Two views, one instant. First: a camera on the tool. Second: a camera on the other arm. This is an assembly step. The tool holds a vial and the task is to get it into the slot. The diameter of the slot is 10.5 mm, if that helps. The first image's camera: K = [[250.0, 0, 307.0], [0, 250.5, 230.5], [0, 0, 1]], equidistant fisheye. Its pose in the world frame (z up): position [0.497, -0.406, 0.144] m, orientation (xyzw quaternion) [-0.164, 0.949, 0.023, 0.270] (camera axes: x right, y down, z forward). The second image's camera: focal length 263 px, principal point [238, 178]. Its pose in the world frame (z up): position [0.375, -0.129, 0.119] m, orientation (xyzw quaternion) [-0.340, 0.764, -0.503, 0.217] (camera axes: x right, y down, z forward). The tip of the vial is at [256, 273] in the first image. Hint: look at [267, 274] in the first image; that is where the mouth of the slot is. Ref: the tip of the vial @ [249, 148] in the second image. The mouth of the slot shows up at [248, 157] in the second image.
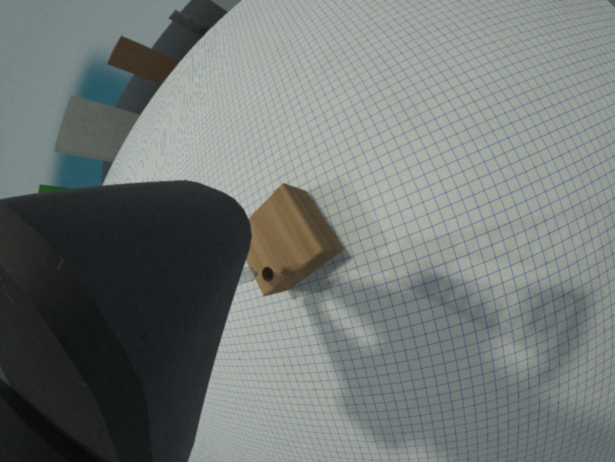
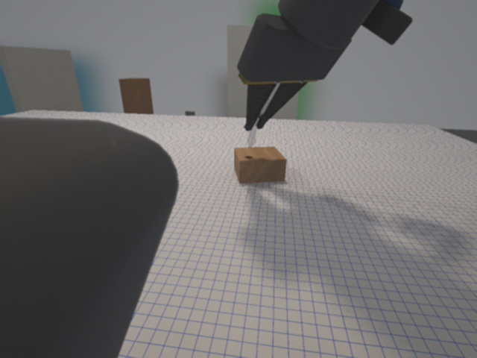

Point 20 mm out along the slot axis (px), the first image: [247, 277]
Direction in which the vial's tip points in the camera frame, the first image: [0.41, 0.09, 0.91]
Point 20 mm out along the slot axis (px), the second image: [249, 141]
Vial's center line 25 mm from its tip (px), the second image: [253, 128]
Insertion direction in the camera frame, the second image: [-0.01, 0.92, 0.40]
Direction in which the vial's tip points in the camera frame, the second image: [-0.14, 0.90, 0.41]
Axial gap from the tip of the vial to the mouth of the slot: 11.3 mm
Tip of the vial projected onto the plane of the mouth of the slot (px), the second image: [249, 157]
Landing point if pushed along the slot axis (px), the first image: [268, 272]
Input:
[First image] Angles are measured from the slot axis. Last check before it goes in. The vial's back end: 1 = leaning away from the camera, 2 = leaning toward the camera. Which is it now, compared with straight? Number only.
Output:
2
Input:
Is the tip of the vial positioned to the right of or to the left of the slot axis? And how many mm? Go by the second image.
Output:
Right, 1.0 mm
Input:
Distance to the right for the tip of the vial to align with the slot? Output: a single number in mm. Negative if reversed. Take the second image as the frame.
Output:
-1.0
